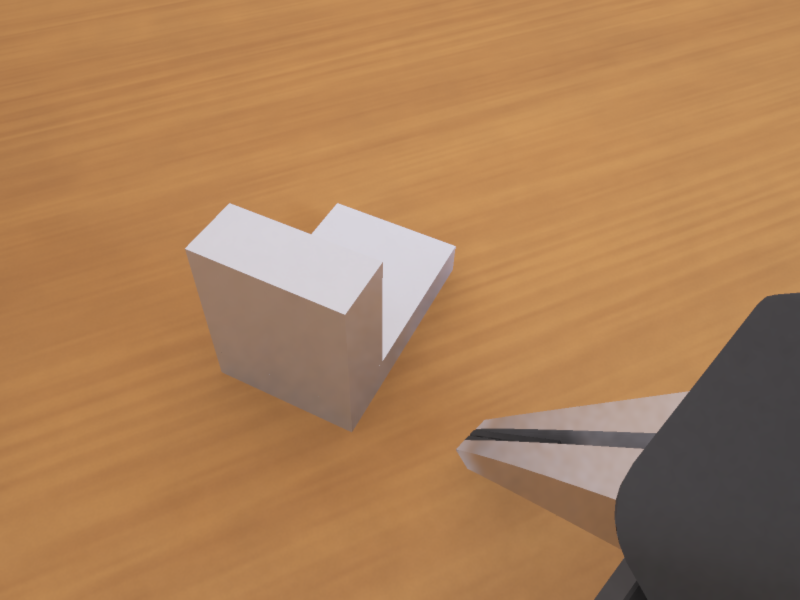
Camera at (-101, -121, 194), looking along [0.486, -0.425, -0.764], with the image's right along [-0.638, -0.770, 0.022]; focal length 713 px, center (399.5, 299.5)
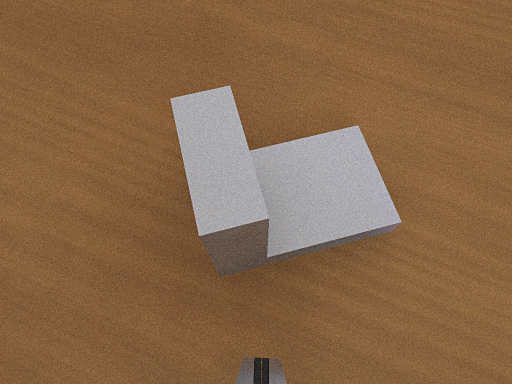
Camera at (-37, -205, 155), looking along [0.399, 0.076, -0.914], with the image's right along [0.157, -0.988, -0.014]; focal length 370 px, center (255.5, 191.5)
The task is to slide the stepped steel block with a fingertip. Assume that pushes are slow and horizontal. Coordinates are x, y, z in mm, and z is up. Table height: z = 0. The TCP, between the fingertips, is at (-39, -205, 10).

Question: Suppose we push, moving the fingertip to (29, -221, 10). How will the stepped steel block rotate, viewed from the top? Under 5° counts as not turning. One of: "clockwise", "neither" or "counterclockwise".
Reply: counterclockwise

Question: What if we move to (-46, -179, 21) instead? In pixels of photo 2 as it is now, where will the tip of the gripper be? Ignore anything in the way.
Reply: (180, 374)

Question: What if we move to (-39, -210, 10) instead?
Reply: (276, 366)
